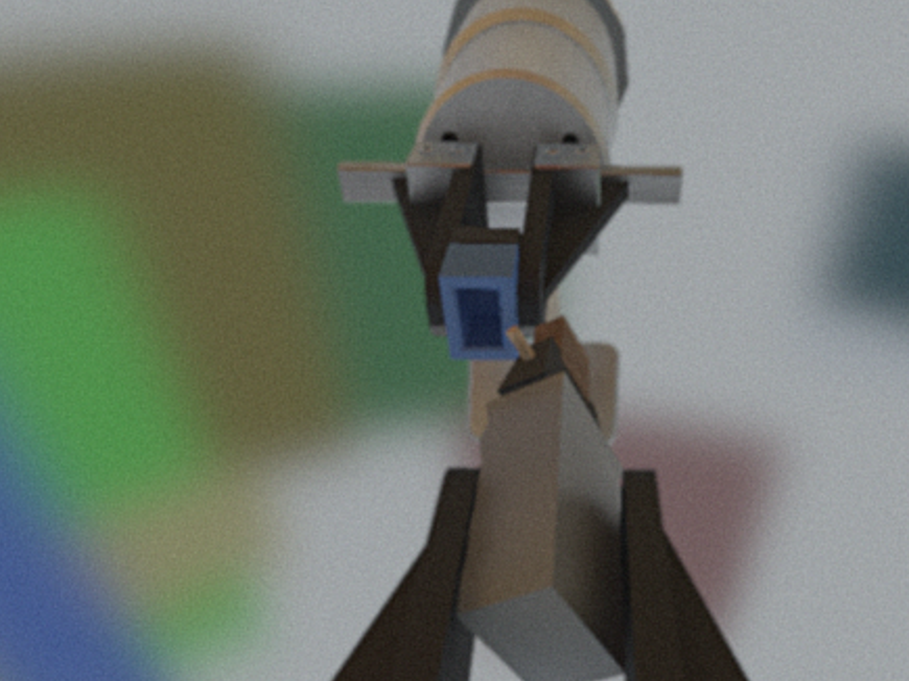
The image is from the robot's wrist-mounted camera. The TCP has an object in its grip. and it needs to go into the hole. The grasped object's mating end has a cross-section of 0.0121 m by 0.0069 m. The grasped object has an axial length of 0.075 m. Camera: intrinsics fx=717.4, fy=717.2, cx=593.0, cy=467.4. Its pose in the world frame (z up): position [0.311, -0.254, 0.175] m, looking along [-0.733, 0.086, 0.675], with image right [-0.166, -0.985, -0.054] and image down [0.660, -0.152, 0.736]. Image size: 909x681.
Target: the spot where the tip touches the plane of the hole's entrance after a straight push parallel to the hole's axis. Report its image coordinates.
(562, 341)
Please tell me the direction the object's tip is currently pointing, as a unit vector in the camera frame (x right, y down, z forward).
[0.00, -0.68, 0.73]
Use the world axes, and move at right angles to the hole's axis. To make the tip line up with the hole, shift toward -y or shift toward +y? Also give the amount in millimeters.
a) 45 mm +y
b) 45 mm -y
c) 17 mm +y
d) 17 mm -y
c
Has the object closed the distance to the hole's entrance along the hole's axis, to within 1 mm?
yes
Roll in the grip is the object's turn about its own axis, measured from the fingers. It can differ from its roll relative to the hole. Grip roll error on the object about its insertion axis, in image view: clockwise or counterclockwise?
counterclockwise
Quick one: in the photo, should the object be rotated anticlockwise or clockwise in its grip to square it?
It should be rotated clockwise in its grip.
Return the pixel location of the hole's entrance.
(480, 320)
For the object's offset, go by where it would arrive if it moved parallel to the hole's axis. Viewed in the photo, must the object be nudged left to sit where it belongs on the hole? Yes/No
Yes
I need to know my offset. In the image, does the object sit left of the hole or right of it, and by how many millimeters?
Right of it, 18 mm
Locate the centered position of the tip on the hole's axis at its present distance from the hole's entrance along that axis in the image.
(480, 320)
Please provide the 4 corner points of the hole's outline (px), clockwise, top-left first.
(455, 290), (498, 290), (503, 348), (463, 348)
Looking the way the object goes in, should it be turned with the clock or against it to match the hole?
With it
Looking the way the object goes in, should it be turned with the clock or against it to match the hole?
With it
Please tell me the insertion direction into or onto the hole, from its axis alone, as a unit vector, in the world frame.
[-0.99, 0.17, 0.00]
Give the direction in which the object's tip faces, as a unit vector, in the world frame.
[-0.99, 0.16, 0.00]
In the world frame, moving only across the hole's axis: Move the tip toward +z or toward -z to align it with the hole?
-z
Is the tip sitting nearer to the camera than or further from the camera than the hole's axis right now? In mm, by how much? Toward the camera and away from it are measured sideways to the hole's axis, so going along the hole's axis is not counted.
further, 2 mm
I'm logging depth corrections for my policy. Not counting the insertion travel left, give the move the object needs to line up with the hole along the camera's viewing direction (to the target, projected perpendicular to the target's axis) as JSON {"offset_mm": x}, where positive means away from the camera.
{"offset_mm": -2}
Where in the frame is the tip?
(562, 341)
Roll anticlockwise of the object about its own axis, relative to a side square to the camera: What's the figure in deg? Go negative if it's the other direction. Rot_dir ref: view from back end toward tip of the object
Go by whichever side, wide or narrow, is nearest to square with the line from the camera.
30
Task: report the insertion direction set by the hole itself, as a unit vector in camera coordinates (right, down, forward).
[0.00, -0.68, 0.73]
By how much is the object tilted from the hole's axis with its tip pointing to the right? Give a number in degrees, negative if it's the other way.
0
